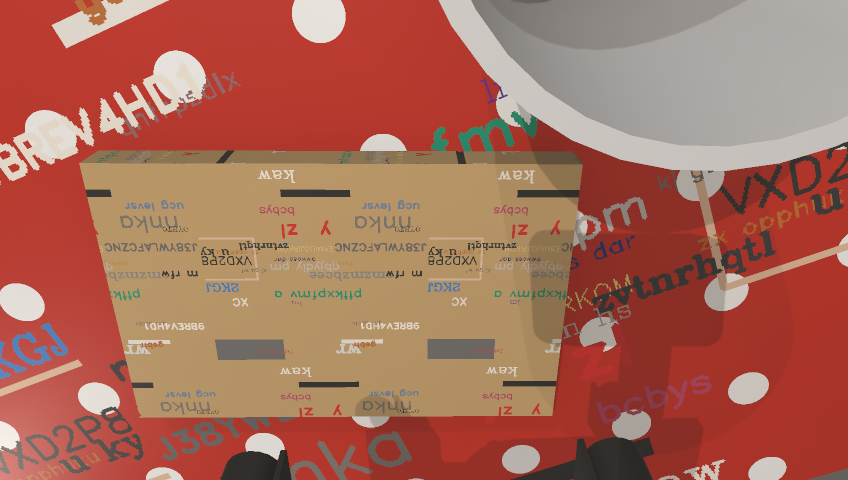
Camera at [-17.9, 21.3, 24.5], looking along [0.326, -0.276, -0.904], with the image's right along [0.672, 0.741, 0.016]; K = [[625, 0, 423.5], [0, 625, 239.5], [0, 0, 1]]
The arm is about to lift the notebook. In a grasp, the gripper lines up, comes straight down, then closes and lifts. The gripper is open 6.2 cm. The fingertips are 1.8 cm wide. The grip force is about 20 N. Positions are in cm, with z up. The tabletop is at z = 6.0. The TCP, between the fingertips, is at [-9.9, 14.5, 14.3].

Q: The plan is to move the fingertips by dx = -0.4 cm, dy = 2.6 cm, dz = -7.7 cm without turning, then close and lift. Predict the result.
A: A finger hits the notebook on the way in.
